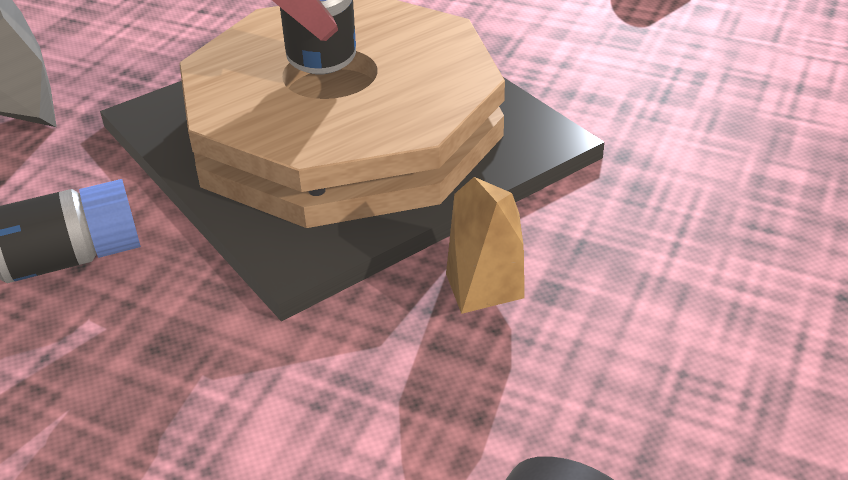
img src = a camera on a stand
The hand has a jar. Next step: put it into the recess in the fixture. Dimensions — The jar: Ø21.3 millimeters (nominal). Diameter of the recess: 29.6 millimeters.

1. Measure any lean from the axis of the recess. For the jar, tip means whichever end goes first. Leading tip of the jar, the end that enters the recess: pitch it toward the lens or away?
Toward the lens

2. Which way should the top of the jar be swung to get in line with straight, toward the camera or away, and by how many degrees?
Away from the camera, 9°

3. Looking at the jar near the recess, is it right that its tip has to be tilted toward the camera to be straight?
Yes

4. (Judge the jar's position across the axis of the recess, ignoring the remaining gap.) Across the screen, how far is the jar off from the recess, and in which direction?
2.0 mm to the left

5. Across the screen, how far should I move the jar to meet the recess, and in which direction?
2.0 mm to the right

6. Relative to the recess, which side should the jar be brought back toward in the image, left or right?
Right
